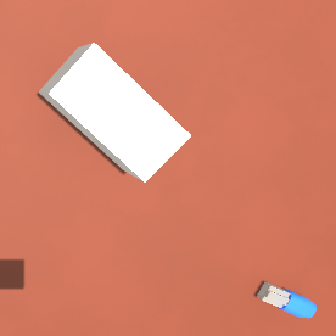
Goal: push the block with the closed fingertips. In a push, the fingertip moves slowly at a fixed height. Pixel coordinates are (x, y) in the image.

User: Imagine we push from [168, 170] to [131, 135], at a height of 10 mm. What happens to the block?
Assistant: It slides along with almost no turn.
